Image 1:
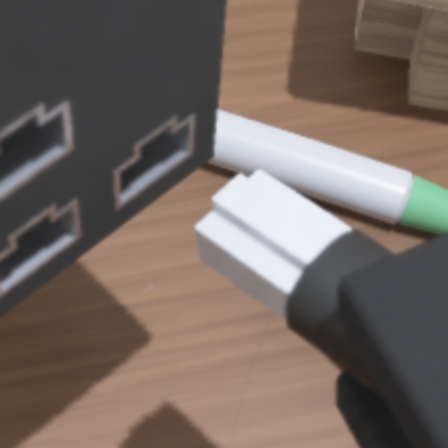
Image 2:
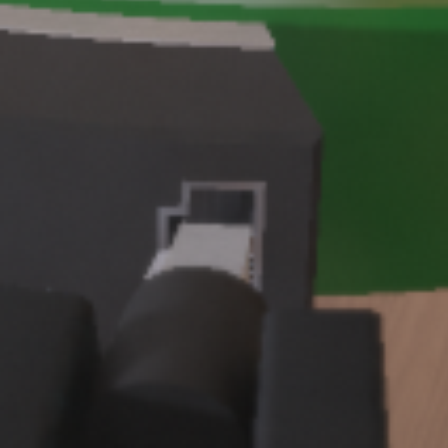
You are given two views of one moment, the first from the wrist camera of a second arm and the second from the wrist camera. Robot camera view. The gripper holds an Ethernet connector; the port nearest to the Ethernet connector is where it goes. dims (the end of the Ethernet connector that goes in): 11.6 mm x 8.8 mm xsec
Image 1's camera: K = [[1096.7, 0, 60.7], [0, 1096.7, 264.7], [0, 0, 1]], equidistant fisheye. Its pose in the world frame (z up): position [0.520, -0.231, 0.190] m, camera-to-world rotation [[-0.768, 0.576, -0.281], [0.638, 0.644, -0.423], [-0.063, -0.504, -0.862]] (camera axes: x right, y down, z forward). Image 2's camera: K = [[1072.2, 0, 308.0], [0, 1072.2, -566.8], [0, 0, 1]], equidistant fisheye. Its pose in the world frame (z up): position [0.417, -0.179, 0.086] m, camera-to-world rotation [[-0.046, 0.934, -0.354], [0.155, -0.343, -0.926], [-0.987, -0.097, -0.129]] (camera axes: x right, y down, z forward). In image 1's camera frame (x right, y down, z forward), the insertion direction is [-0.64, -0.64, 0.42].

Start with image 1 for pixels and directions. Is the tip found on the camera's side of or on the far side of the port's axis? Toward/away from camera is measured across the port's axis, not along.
Camera's side
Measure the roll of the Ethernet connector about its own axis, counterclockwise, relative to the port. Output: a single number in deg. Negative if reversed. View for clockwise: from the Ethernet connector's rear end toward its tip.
2
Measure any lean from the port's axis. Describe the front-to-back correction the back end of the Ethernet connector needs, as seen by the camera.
Leaning away from the camera
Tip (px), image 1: (228, 213)
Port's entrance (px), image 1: (154, 162)
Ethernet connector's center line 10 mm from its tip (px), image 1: (289, 255)
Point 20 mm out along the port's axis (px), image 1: (265, 262)
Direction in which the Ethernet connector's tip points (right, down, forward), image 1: [-0.66, -0.52, 0.55]
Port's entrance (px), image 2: (221, 238)
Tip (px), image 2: (217, 277)
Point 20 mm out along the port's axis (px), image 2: (239, 317)
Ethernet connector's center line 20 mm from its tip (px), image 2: (193, 361)
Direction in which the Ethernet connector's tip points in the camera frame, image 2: [0.01, 0.40, 0.92]
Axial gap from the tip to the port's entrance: 12.5 mm
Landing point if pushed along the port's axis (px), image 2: (207, 231)
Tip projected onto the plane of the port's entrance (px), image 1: (159, 152)
